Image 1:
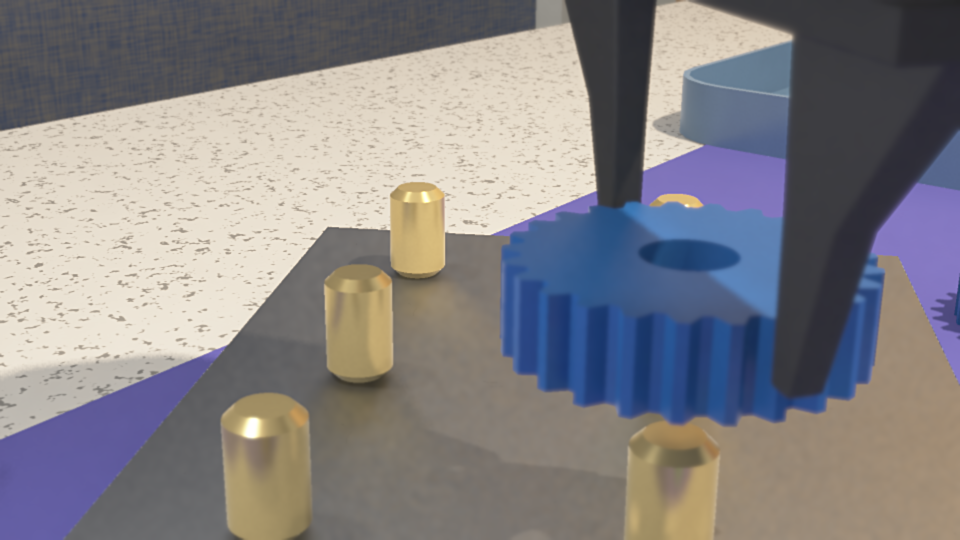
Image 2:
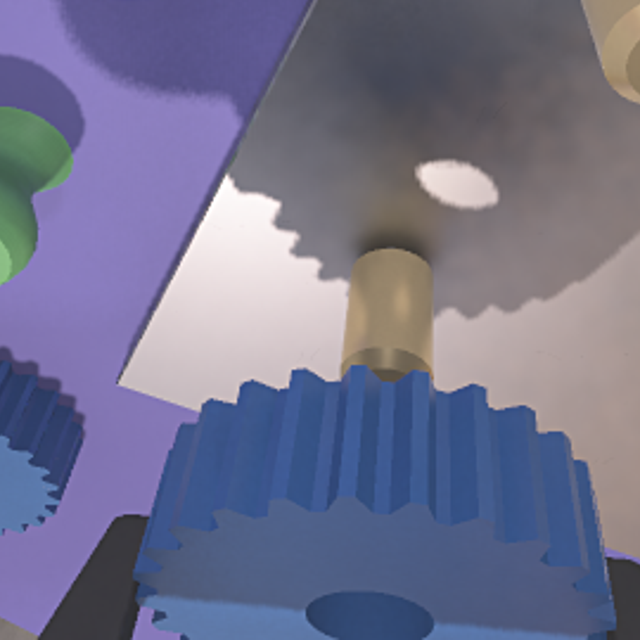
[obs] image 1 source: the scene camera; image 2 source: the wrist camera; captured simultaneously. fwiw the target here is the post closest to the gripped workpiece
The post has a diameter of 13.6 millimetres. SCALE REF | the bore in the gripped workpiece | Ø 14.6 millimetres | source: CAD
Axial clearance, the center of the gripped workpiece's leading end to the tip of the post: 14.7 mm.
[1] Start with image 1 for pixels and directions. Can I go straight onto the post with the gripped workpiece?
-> Yes. It's lined up and straight, so push it straight on.
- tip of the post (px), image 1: (674, 434)
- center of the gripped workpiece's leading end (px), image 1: (683, 345)
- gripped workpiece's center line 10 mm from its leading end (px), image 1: (687, 280)
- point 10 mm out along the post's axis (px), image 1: (678, 373)
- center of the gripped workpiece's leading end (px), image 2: (377, 494)
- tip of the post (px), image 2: (385, 388)
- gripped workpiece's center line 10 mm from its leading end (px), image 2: (371, 580)
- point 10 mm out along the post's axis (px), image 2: (381, 457)
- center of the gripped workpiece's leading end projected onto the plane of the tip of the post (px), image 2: (383, 389)
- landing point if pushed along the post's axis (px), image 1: (677, 435)
